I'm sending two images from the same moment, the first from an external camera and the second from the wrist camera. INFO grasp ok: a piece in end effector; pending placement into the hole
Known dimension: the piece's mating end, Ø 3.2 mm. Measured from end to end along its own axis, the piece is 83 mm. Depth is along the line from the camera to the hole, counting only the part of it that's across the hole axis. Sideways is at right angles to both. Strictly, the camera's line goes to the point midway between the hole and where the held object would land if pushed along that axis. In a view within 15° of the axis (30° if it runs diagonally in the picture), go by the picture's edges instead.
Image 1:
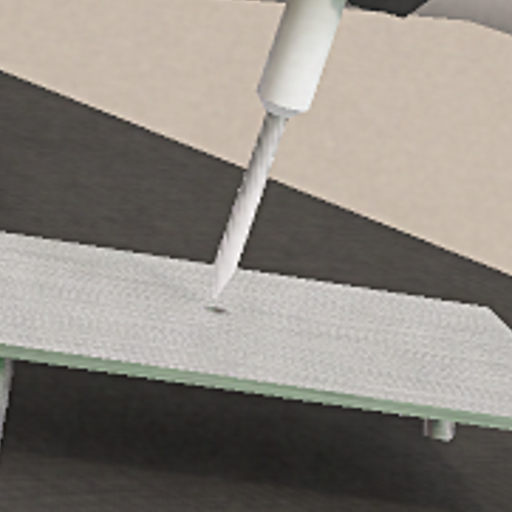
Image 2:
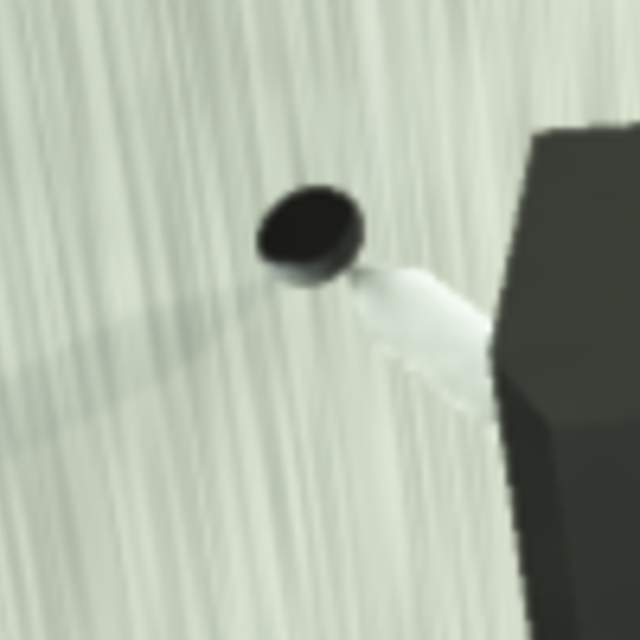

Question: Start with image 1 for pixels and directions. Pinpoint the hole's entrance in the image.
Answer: (215, 310)

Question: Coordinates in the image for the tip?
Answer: (214, 298)

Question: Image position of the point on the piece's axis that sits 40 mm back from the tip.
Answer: (302, 40)

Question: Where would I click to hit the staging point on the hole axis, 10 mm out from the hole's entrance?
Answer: (228, 243)

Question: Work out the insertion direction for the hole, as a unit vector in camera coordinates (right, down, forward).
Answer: [-0.21, 0.95, 0.21]

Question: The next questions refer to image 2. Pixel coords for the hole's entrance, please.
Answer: (311, 236)

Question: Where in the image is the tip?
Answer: (352, 270)

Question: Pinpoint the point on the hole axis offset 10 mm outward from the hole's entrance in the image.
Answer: (394, 356)

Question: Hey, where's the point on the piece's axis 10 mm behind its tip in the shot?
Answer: (462, 356)

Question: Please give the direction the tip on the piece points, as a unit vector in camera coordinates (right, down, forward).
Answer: [-0.52, -0.37, 0.77]

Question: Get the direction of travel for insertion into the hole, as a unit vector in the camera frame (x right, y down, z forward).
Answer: [-0.43, -0.50, 0.75]

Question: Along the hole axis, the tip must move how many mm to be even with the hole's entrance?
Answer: 1.9 mm

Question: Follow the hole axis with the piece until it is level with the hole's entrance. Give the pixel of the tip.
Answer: (336, 248)

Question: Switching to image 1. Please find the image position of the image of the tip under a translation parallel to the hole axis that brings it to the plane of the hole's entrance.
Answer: (211, 310)

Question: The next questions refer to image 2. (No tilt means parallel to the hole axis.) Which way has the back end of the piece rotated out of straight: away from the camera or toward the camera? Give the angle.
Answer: Toward the camera, 3°

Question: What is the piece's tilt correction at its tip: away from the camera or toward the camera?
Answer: The tip needs 3° toward the camera.

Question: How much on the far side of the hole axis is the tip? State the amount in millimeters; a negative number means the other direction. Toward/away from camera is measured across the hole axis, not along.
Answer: +1.0

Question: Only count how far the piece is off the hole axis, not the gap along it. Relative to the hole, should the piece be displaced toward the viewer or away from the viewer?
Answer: Toward the viewer

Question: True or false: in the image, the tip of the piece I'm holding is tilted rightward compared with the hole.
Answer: False
